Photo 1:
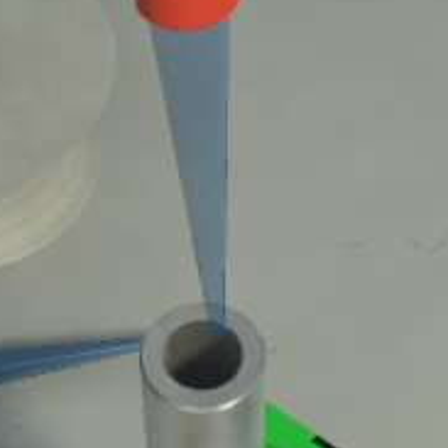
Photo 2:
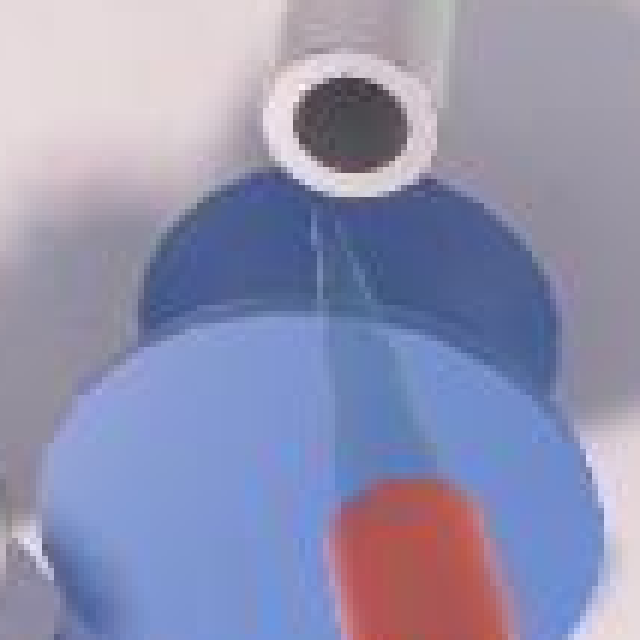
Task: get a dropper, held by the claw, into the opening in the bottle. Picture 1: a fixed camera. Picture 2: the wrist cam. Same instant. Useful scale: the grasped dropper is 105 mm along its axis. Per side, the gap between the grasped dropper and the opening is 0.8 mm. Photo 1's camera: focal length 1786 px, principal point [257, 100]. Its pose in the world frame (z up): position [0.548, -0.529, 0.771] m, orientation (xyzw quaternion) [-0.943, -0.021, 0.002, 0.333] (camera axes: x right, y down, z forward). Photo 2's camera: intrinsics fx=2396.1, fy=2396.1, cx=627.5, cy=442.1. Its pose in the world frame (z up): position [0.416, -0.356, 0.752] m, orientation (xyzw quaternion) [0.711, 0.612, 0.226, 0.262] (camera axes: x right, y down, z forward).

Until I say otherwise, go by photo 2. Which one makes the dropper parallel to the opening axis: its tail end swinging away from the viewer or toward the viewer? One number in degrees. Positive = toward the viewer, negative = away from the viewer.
-8.7
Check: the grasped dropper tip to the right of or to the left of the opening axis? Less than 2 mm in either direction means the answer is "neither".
neither
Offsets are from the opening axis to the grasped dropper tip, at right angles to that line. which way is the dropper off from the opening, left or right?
left
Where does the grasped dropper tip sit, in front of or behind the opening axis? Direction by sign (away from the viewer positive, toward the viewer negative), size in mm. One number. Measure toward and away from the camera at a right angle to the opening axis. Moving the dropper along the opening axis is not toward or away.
+2.9
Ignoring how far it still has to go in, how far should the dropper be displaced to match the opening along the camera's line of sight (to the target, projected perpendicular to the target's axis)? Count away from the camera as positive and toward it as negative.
-2.9 mm
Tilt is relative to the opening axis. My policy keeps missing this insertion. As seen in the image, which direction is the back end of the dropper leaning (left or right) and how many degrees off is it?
Right, 11.1 degrees
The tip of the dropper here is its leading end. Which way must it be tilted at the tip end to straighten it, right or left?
right
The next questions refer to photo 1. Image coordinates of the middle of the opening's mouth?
[202, 354]
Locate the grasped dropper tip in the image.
[217, 329]
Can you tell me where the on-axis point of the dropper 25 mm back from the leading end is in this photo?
[204, 185]
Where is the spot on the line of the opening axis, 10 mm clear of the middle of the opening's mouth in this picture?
[201, 316]
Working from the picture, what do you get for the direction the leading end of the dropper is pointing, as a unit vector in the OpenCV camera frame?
[0.05, 0.79, 0.61]
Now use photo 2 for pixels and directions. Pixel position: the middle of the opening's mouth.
[351, 125]
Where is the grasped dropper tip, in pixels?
[322, 211]
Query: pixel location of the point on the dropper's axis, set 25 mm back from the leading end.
[357, 349]
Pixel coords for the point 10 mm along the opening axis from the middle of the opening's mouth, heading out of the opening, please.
[341, 184]
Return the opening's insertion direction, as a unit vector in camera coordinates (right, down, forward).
[0.00, -0.65, 0.76]
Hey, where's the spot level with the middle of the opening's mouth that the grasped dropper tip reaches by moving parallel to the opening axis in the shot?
[333, 148]
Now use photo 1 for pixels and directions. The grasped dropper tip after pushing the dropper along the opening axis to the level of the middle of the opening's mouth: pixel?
[218, 369]
